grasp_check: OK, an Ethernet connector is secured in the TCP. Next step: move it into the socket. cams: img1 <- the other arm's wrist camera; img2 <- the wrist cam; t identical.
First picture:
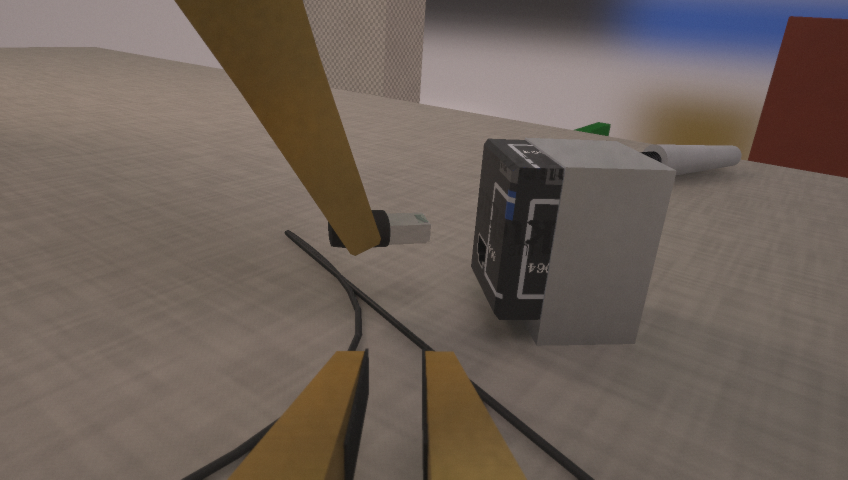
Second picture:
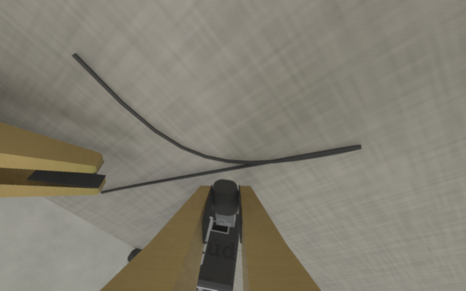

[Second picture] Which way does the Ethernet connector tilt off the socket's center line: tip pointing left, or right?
right

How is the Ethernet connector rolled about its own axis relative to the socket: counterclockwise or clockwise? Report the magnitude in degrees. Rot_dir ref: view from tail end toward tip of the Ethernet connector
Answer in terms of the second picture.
2° clockwise

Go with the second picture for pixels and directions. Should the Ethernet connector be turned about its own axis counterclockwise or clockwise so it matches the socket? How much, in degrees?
2° counterclockwise

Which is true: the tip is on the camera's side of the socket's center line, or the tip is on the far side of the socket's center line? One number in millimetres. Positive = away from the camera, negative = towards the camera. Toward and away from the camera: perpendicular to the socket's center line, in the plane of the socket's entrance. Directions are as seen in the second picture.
-7.4

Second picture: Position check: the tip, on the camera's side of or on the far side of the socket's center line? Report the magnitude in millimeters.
7.4 mm to the camera's side

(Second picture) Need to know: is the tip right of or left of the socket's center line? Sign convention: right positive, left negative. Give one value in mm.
3.3

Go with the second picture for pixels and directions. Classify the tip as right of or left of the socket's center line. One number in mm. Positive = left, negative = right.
-3.3
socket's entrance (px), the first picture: (481, 249)
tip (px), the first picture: (426, 226)
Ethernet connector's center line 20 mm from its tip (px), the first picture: (372, 228)
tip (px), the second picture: (226, 221)
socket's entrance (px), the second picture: (220, 227)
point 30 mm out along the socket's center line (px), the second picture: (224, 202)
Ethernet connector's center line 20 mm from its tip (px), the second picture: (225, 202)
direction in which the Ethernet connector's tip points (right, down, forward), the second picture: [-0.01, 0.79, 0.61]
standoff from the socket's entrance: 20.8 mm
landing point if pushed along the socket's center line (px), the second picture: (222, 237)
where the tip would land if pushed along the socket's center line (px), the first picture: (481, 227)

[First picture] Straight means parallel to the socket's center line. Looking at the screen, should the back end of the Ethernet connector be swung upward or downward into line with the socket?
upward

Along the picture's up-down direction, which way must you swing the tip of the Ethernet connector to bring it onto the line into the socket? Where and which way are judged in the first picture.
Downward
